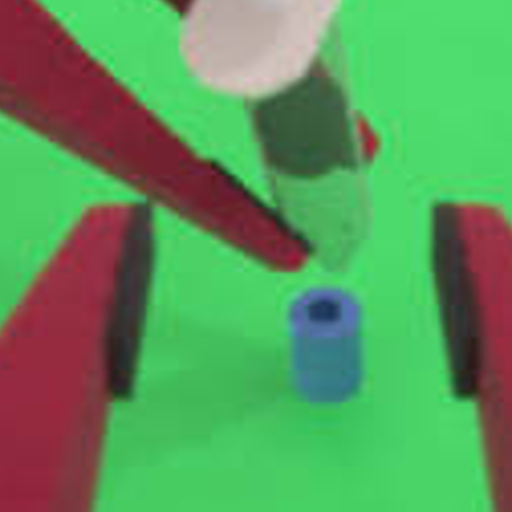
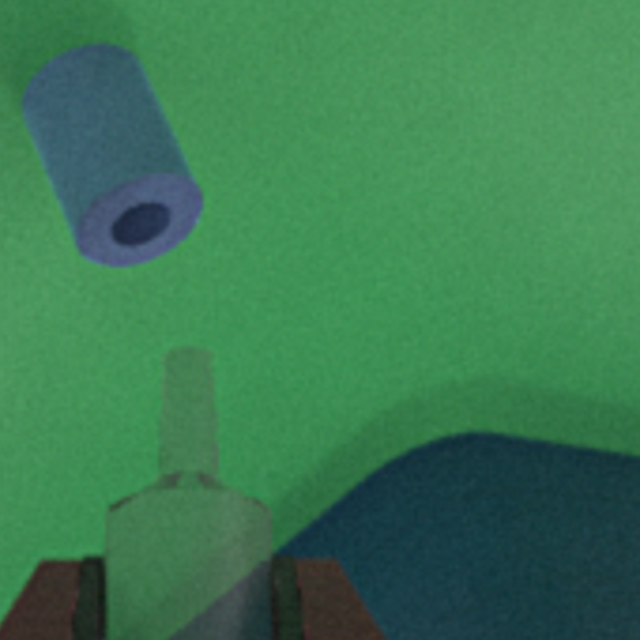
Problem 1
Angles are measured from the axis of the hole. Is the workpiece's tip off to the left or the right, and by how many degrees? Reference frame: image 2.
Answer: The right, 21°
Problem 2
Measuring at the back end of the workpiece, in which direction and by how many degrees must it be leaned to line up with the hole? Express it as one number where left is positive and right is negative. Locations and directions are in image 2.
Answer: -21°
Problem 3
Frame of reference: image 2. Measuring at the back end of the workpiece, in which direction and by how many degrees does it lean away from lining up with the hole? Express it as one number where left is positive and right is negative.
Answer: +21°
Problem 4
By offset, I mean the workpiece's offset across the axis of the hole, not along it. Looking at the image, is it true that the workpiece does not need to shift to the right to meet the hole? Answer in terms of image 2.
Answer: No
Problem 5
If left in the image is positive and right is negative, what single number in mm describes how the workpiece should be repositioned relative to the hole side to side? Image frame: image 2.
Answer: -0.8 mm
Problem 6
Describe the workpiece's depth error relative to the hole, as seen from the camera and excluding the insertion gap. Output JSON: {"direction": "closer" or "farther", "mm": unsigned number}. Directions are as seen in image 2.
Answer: {"direction": "farther", "mm": 2.9}
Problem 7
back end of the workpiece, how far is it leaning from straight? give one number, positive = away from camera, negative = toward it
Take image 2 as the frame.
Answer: +4°
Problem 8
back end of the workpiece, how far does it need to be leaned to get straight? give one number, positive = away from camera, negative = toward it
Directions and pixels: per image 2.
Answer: -4°
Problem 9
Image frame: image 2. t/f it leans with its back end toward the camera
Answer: false
